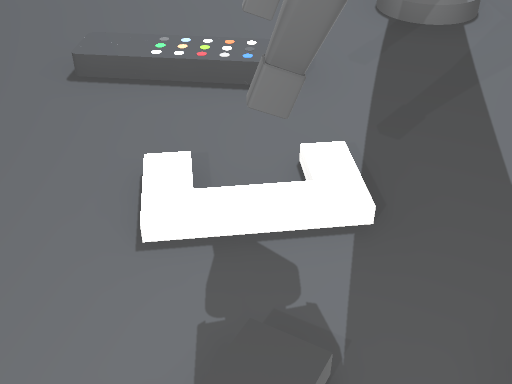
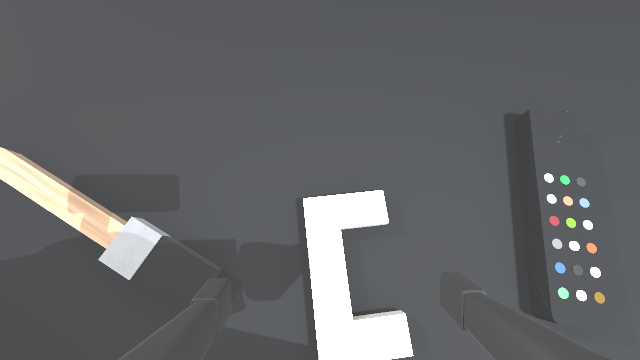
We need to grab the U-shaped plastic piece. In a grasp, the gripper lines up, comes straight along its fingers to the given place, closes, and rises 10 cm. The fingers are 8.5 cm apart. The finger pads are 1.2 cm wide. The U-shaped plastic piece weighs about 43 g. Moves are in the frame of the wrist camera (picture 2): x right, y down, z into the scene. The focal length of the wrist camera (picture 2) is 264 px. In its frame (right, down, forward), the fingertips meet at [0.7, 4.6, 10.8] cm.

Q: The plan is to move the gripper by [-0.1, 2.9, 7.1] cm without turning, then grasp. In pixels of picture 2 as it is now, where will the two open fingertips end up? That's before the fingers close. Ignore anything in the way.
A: [265, 292] and [390, 288]

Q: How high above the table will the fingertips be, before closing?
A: 0.8 cm

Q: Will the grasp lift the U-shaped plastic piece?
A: Yes

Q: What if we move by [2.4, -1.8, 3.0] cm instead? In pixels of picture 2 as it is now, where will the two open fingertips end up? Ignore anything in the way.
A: [297, 234] and [458, 231]

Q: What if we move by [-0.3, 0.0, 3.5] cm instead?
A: [248, 266] and [405, 262]

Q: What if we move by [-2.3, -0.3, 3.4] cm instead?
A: [209, 262] and [368, 258]
